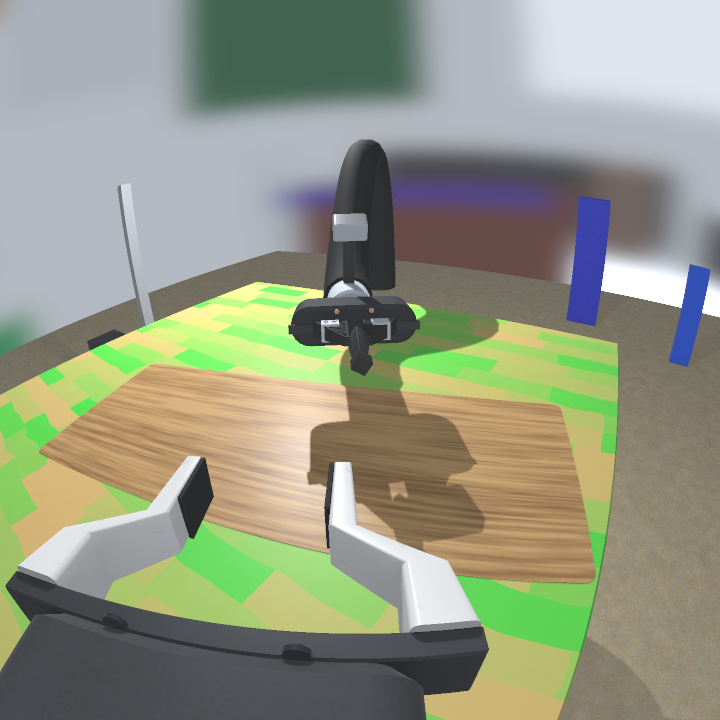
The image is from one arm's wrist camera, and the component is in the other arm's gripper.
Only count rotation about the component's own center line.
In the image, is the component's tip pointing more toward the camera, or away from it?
toward
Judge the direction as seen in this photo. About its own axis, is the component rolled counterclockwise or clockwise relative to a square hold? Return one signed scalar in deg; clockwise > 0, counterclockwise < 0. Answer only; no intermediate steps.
32
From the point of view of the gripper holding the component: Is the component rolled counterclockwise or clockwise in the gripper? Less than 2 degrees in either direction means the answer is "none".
counterclockwise
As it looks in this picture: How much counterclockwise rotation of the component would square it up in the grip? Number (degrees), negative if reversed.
32
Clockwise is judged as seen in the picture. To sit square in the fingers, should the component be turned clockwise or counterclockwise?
counterclockwise
